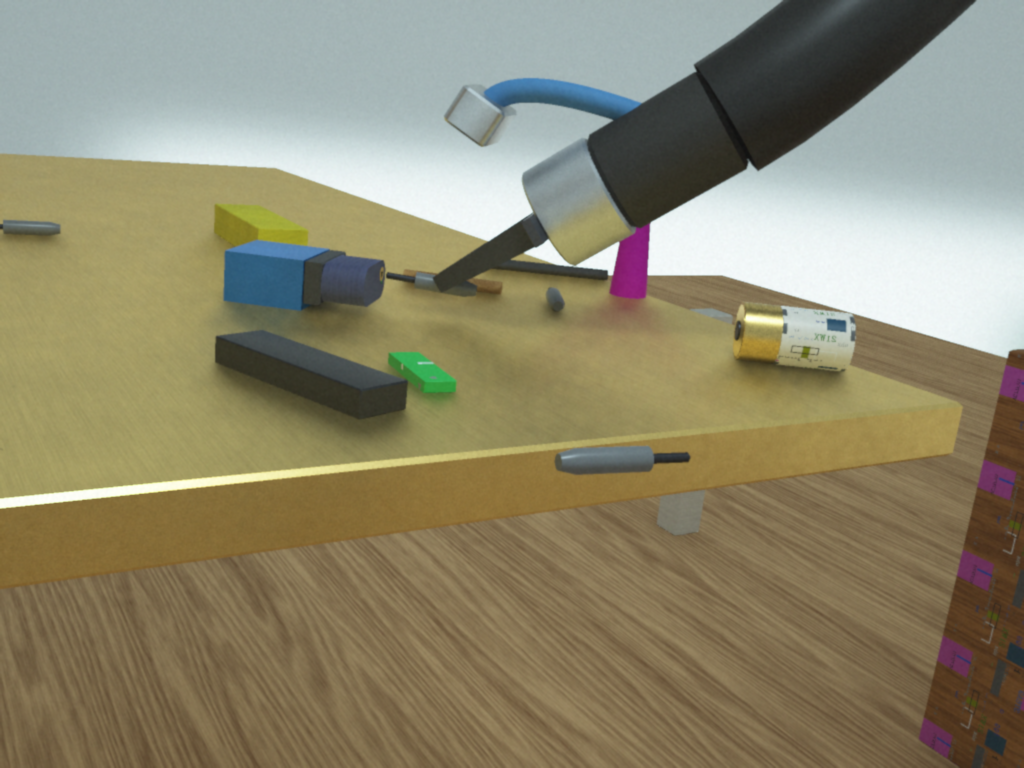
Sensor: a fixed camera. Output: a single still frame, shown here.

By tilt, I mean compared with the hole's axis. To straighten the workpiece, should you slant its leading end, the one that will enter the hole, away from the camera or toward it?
away

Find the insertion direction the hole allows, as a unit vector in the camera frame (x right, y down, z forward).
[-0.99, -0.13, 0.10]

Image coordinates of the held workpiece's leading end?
(386, 275)

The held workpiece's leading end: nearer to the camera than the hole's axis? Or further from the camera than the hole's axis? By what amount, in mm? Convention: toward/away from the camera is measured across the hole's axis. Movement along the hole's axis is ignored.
Unclear from this view: somewhere between 6 mm nearer and 5 mm further. I'd look again from closer, or from another side.

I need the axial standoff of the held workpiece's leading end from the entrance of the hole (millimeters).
3

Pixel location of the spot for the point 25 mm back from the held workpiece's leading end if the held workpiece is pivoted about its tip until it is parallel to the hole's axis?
(426, 280)

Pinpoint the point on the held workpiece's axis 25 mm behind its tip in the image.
(427, 282)

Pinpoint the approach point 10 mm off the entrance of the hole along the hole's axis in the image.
(397, 276)

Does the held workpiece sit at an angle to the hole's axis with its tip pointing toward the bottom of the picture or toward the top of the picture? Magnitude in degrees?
3° up

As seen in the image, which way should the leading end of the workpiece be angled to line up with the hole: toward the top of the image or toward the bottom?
bottom

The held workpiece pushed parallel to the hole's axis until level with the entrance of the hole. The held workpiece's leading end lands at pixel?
(381, 274)

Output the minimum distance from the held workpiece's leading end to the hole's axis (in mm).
1
